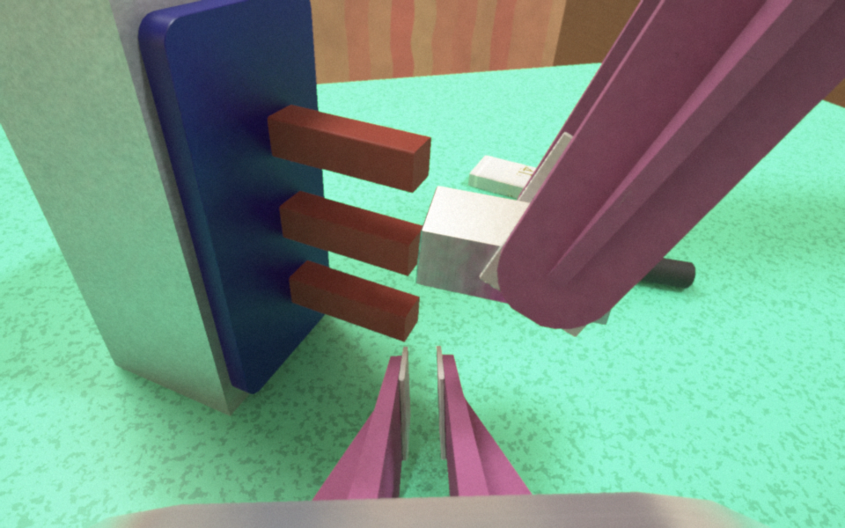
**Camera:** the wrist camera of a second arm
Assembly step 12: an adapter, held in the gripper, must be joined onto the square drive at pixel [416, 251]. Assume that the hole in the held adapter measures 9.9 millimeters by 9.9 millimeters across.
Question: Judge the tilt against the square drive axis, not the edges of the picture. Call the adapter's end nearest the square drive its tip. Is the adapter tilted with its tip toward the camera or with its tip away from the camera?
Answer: It's tilted 6° with its tip toward the camera.

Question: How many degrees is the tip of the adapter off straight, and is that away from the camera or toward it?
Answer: 6°, toward the camera

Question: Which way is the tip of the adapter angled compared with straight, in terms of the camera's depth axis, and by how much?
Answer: Toward the camera, 6°

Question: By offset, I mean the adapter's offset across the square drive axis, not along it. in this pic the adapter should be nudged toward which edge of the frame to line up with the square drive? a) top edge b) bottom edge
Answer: b

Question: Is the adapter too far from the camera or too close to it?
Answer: Too close to the camera, by 25.9 mm.

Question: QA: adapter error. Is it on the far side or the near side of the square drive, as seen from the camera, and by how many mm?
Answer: Near side, 25.9 mm

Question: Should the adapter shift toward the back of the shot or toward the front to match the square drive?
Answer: Toward the back

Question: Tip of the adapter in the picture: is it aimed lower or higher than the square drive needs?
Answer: lower

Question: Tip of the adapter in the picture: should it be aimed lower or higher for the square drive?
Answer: higher

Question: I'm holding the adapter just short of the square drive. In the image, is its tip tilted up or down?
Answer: Down
